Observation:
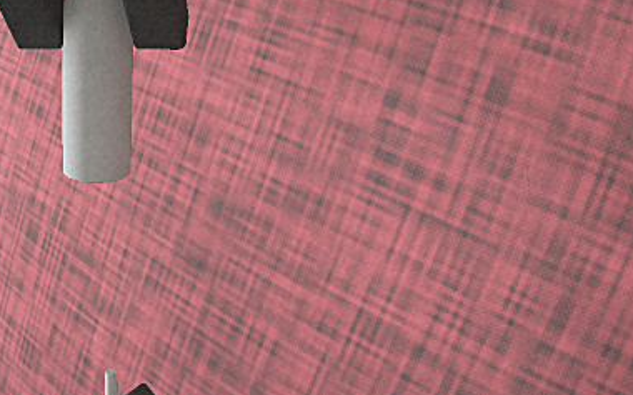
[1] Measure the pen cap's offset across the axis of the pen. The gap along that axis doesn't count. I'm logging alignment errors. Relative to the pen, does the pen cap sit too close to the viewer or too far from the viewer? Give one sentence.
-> It sits too far from the viewer.
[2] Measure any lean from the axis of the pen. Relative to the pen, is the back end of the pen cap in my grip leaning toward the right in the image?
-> Yes
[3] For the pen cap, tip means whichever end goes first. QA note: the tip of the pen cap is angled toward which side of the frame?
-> Left
